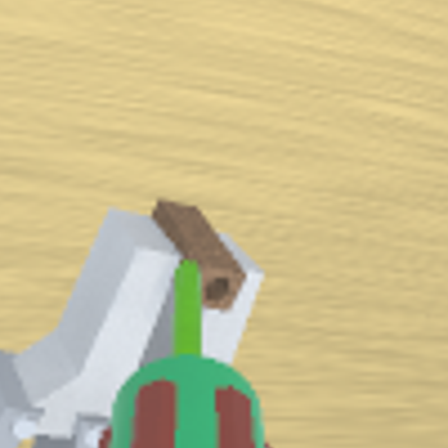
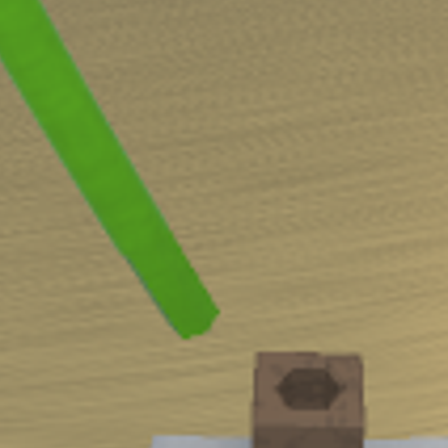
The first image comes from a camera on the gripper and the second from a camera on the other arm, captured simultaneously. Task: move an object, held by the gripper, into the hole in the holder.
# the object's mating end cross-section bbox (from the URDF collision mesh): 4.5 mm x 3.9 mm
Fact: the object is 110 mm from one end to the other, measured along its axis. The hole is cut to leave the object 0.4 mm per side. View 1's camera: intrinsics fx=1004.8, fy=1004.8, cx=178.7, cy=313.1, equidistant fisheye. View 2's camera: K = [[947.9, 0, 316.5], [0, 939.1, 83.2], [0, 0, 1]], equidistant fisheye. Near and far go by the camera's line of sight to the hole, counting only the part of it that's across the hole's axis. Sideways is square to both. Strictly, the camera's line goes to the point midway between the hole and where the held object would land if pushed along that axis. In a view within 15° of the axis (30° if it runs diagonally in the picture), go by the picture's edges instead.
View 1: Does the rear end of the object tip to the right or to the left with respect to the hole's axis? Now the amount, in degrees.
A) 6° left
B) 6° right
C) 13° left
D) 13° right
C
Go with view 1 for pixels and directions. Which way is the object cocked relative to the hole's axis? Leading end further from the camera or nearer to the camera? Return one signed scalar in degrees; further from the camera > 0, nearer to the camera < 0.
16
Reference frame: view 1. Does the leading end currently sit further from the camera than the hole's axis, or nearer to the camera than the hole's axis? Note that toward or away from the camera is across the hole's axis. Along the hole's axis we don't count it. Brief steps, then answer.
View 1: leading end at (188, 270), hole at (218, 290)
View 2: leading end at (196, 322), hole at (308, 384)
Let g be the gap along the axis, d the offset away from view 1's camera, and s the offset to the right in view 1
s ≈ -2.5 mm
In view 1 it looks -5.8 mm out along the axis: 0.63 g + 0.77 d + 0.01 s = -5.8
In view 2 it looks 5.1 mm out along the axis: 0.66 g - 0.47 d + 0.59 s = 5.1
Solving: g = 2.9 mm, d = -9.9 mm
Answer: nearer
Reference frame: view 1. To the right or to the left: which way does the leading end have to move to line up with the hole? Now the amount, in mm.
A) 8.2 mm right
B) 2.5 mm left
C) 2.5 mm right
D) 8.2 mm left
C
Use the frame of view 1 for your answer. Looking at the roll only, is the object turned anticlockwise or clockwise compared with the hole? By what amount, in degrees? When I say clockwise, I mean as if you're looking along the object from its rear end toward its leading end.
anticlockwise, 8°
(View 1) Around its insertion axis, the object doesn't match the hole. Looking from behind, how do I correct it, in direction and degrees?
Clockwise by 8°
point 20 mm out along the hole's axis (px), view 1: (261, 354)
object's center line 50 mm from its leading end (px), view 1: (186, 435)
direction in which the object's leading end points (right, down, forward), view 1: [0.01, -0.46, 0.89]
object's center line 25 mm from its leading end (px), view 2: (48, 80)
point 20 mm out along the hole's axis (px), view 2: (310, 191)
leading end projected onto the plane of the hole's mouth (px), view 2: (199, 346)
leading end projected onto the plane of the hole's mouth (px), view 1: (182, 262)
